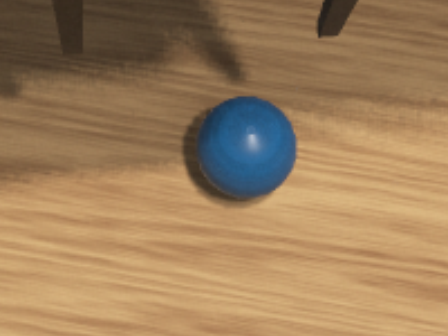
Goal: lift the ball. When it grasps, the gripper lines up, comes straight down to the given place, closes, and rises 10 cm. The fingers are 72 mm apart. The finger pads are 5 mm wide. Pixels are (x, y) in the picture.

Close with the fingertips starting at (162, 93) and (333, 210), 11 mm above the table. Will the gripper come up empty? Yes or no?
No
